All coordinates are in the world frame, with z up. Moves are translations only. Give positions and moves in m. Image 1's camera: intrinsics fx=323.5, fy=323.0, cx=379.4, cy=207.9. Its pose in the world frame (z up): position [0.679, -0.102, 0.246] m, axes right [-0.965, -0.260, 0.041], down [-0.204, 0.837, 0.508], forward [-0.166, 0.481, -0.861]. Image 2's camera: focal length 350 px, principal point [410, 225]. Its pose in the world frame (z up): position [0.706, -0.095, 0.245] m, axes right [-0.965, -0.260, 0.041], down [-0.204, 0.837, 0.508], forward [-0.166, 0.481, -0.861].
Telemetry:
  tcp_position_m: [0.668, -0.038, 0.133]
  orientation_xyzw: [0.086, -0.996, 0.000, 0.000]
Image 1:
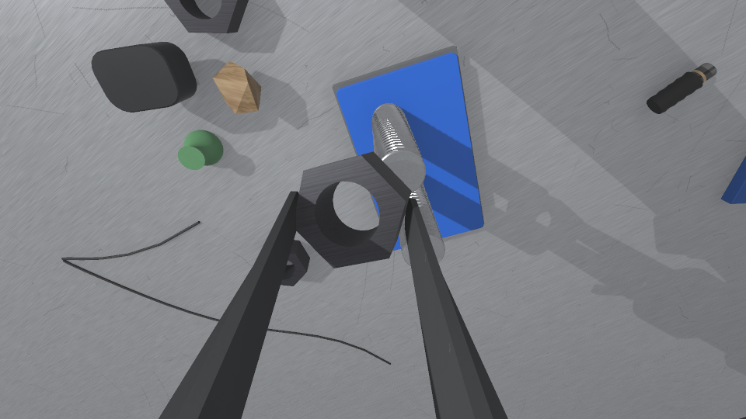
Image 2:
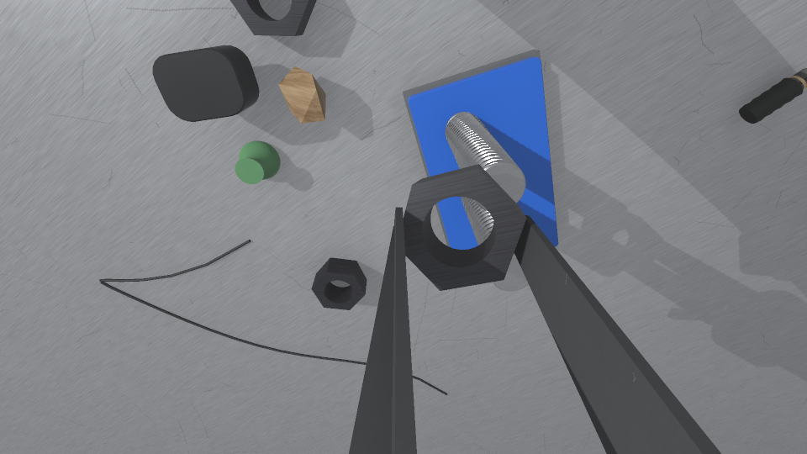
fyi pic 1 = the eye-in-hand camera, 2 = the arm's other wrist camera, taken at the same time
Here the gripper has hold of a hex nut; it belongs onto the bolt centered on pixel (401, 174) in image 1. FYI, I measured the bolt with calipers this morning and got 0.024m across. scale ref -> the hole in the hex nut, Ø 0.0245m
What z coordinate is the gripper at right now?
0.133 m

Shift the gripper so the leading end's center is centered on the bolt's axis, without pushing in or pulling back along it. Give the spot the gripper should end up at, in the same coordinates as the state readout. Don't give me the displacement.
[0.651, -0.048, 0.133]
